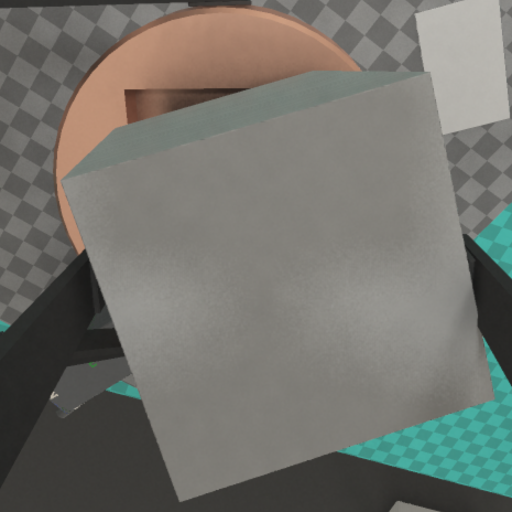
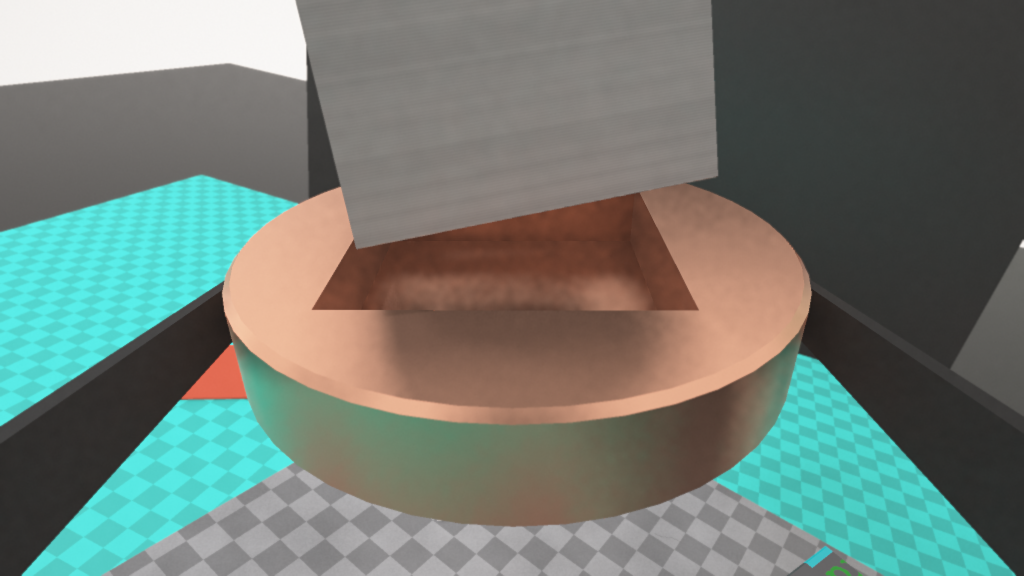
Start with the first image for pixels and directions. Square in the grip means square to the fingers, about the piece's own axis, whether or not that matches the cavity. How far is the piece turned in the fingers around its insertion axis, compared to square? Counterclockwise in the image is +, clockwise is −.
15°
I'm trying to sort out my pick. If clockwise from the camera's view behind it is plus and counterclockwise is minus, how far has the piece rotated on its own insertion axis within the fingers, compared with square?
-15°
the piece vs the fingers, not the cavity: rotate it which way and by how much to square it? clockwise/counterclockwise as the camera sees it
clockwise, 15°
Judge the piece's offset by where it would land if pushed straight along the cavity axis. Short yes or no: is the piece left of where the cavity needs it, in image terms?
No
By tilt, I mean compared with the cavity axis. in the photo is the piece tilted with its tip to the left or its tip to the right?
left
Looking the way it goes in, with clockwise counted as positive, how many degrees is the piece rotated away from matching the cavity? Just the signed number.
-14
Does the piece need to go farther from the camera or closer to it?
Farther from the camera, by 1.0 mm.
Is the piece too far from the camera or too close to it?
Too close to the camera, by 1.0 mm.
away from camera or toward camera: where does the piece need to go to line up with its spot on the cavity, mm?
away from camera, 1.0 mm
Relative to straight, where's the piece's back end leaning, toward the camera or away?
It's leaning toward the camera.
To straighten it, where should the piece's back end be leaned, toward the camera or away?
It should be leaned away from the camera.
